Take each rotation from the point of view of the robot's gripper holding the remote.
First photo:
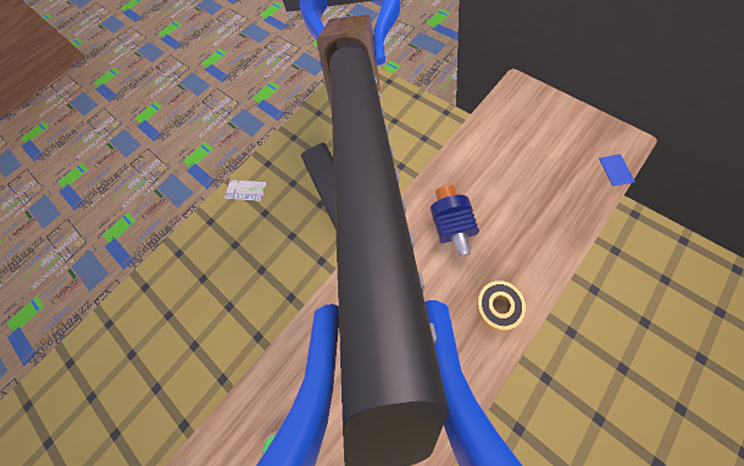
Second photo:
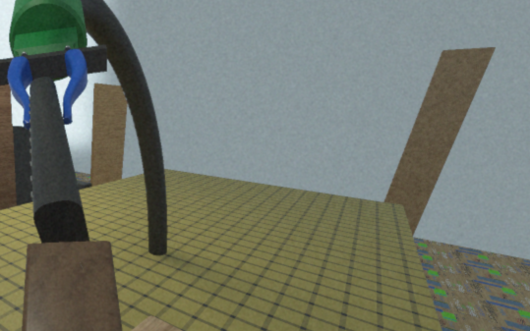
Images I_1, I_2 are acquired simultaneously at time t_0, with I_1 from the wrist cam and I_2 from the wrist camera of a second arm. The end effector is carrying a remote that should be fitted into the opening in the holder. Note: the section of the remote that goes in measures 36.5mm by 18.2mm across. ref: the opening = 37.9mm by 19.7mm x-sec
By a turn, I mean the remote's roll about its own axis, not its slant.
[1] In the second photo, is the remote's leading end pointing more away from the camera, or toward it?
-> toward
